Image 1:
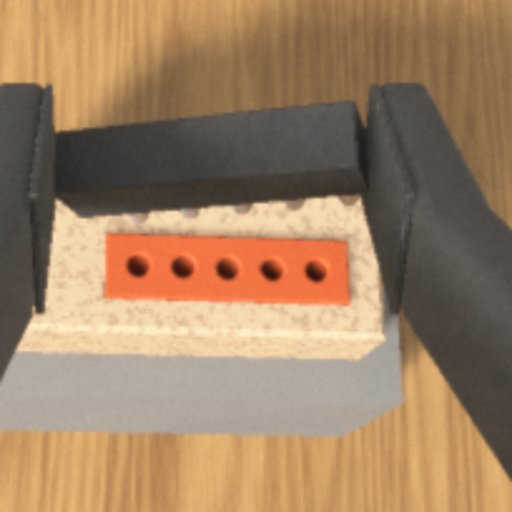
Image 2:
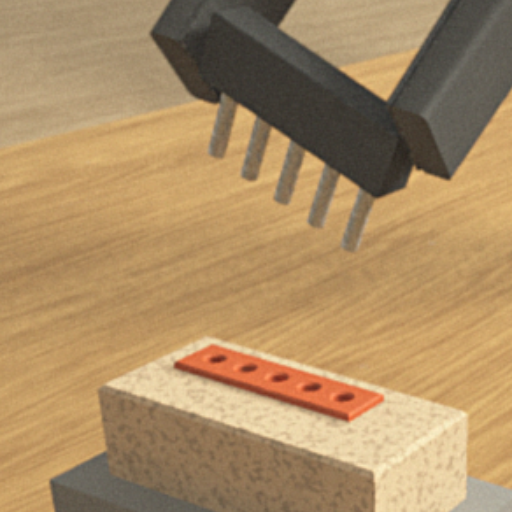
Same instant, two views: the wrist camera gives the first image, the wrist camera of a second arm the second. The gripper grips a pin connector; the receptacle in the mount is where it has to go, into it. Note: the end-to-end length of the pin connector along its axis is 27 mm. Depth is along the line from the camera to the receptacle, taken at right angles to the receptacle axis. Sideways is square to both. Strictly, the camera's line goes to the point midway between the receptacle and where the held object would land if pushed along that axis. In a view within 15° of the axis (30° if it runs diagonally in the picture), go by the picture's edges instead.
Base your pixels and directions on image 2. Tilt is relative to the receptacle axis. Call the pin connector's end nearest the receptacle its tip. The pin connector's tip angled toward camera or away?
away
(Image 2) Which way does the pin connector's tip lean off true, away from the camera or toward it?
Away
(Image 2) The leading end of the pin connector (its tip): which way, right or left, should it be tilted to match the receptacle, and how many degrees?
Right, 17.1°
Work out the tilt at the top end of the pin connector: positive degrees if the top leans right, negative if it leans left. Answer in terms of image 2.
+17.1°
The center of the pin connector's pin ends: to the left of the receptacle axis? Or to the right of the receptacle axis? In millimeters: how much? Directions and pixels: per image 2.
right, 3.0 mm
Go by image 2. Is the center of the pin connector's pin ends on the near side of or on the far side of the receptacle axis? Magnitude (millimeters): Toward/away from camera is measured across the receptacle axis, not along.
near side, 2.3 mm
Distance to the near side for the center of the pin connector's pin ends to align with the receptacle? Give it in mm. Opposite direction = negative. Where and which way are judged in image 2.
-2.3
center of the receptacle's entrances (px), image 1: [228, 267]
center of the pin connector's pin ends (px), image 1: [242, 204]
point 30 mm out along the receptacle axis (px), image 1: [258, 218]
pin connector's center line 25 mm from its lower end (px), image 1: [202, 151]
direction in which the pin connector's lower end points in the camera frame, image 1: [0.28, 0.31, 0.91]
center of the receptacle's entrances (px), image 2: [277, 377]
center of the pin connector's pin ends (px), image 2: [281, 200]
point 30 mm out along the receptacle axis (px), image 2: [267, 232]
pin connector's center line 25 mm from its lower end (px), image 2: [318, 78]
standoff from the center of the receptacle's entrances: 37.0 mm
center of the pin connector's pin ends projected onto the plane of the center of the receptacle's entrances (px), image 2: [292, 381]
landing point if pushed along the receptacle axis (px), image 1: [207, 268]
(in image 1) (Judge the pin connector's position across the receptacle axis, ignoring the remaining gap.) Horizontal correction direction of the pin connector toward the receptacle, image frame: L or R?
R
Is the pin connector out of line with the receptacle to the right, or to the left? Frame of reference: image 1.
left
